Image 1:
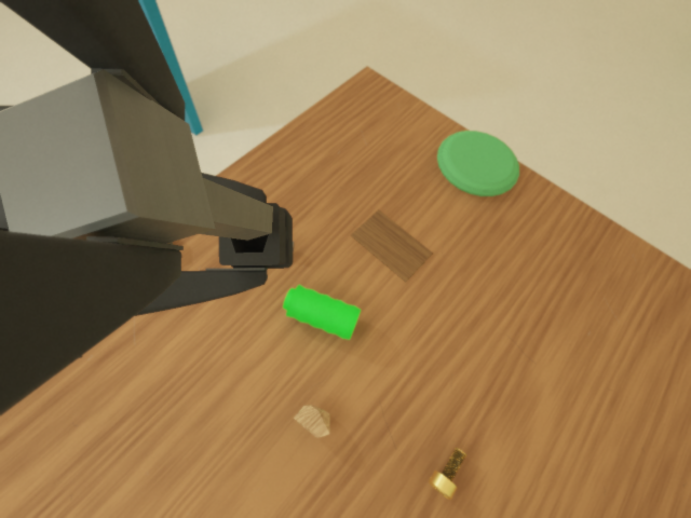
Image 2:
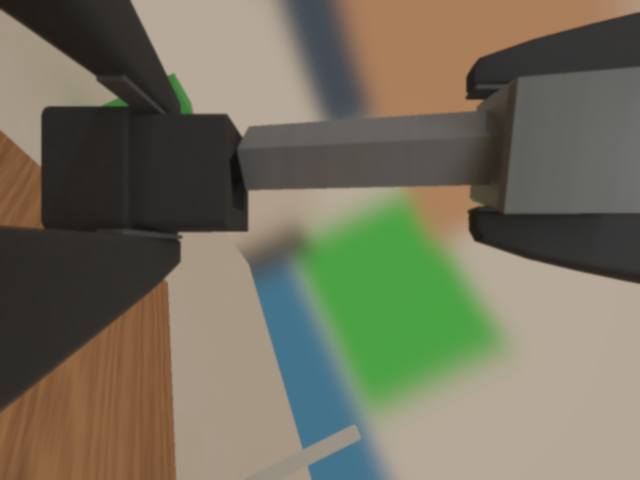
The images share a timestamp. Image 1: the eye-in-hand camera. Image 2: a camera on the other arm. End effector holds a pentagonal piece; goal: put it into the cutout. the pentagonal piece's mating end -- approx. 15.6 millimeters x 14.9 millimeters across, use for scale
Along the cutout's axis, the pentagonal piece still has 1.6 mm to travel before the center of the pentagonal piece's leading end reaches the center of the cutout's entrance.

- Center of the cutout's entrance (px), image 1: [249, 234]
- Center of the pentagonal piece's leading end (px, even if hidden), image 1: [256, 219]
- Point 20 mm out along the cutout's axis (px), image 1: [235, 228]
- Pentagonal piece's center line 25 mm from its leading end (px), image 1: [222, 210]
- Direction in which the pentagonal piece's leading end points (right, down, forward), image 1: [0.17, -0.03, 0.99]
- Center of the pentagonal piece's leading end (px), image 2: [248, 161]
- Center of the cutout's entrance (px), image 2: [238, 180]
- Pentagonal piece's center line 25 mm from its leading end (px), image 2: [350, 157]
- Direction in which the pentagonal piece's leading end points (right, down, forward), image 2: [-0.98, -0.02, 0.21]
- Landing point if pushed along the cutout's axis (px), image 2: [241, 161]
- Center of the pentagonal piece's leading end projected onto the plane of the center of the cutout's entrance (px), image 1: [257, 220]
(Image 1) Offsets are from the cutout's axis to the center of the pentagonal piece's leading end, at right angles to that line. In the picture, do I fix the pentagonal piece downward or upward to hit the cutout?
Fix it downward in the picture.
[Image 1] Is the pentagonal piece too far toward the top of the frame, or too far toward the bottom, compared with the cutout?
Too far toward the top
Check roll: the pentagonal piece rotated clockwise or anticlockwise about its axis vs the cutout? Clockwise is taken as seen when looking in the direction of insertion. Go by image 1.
Anticlockwise
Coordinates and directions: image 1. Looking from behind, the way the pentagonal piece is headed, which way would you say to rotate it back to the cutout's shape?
Clockwise.
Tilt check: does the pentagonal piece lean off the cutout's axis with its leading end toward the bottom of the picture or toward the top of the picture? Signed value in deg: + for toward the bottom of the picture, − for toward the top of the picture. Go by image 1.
-1
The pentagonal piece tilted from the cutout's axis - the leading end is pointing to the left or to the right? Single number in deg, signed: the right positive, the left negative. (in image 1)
+12
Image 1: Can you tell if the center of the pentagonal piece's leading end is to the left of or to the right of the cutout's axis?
Right
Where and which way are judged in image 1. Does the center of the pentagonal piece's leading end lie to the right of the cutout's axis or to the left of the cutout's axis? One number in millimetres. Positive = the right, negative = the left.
+3.0
